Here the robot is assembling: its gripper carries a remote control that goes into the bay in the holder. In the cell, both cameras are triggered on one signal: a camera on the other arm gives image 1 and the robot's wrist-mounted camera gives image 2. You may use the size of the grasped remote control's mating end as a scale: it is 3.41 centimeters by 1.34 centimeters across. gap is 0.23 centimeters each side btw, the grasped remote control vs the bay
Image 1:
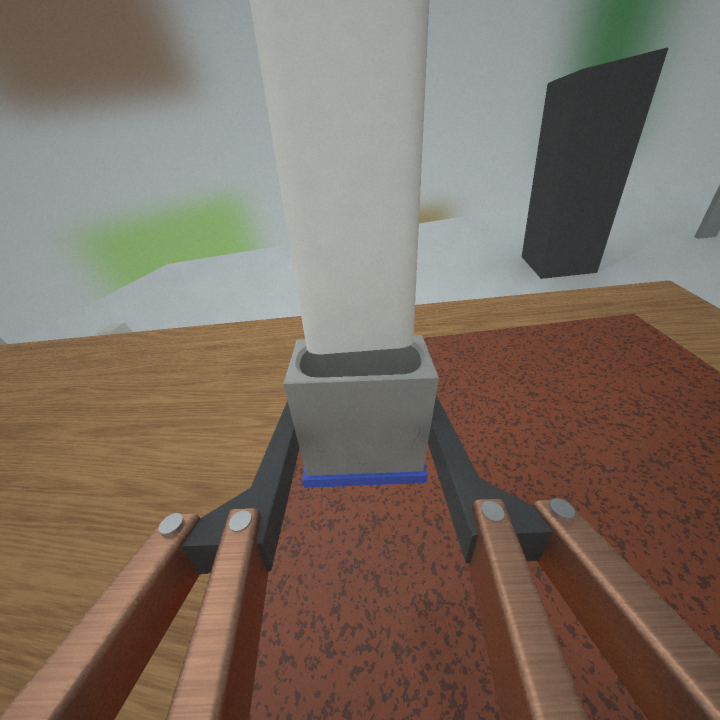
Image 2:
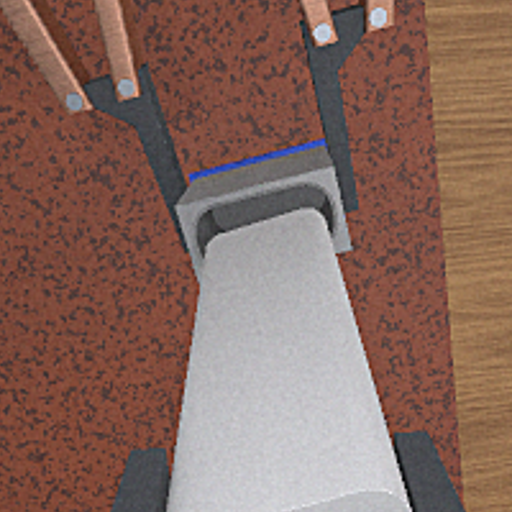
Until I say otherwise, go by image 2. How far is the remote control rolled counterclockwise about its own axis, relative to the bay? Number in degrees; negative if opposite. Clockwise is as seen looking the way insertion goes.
+3
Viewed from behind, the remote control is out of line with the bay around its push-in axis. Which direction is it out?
Counterclockwise
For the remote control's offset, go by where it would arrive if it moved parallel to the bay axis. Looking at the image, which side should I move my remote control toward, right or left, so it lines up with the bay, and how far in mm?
Left, 0.8 mm
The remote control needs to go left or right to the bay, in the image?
Left
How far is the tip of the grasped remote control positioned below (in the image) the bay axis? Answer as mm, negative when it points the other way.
+3.5
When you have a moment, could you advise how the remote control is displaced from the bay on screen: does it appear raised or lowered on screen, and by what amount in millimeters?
Lowered, 3.5 mm
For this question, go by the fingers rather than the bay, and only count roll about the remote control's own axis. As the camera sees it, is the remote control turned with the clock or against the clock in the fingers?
against
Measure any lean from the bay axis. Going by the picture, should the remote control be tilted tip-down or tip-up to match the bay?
tip-down
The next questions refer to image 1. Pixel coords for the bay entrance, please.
[360, 355]
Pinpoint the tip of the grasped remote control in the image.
[359, 341]
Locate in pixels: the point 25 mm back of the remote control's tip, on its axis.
[355, 261]
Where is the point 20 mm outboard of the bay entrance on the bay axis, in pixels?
[357, 297]
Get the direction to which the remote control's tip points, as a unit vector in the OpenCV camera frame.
[0.05, 0.87, 0.50]
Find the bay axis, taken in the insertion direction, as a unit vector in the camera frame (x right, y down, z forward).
[0.03, 0.81, 0.59]
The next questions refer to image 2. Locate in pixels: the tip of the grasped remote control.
[267, 244]
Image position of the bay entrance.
[264, 228]
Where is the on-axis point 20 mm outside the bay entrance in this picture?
[262, 246]
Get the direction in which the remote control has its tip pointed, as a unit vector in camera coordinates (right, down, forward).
[-0.04, -0.48, 0.88]
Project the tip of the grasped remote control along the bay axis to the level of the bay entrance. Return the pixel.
[267, 241]
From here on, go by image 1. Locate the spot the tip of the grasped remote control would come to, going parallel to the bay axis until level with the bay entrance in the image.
[360, 349]
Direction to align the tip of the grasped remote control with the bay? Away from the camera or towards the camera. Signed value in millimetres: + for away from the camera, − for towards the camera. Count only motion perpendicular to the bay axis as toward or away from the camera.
-3.6
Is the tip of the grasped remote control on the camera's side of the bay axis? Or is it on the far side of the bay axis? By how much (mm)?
3.6 mm to the far side
